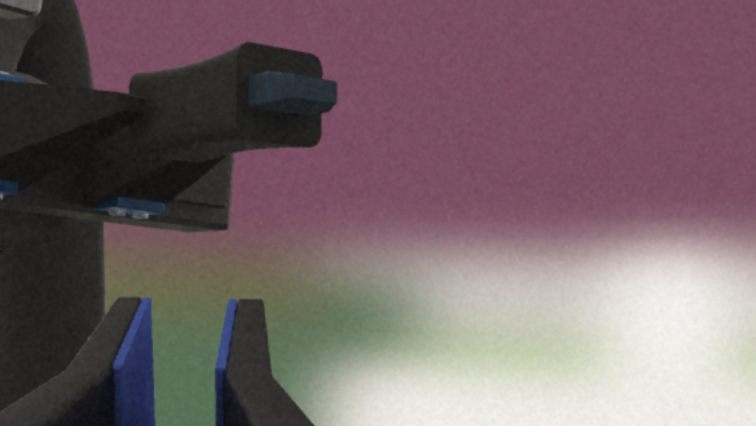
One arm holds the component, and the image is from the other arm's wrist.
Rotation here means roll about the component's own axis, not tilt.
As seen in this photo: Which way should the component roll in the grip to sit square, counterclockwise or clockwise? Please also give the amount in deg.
4.5° clockwise
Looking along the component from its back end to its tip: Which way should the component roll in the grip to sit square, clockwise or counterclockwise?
Counterclockwise
